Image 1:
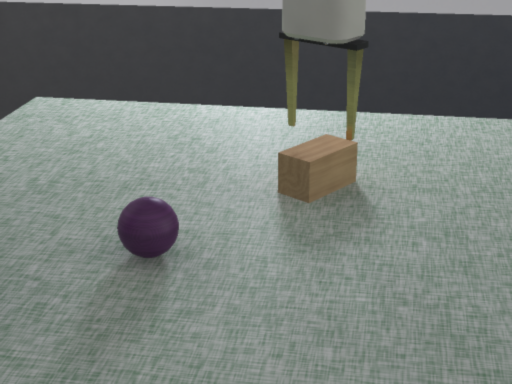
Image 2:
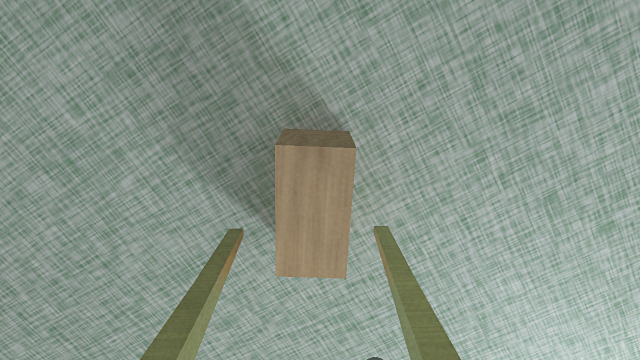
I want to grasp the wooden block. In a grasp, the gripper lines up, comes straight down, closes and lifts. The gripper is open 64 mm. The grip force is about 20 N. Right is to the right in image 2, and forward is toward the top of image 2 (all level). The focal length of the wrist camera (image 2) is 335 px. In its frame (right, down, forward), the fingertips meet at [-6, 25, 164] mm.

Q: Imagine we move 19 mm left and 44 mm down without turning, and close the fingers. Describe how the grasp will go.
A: A finger hits the wooden block on the way in.

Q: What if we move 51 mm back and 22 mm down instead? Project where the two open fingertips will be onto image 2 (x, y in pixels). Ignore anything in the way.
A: [257, 289] and [363, 287]
